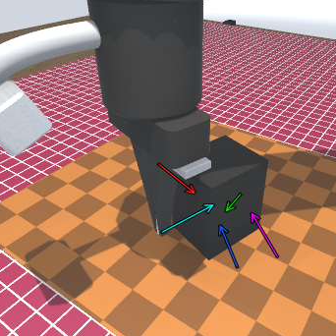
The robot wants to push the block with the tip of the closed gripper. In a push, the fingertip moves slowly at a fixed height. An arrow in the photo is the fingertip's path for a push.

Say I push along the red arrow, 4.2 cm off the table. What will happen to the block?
It slides, and turns counterclockwise by about 15° (seen from above).
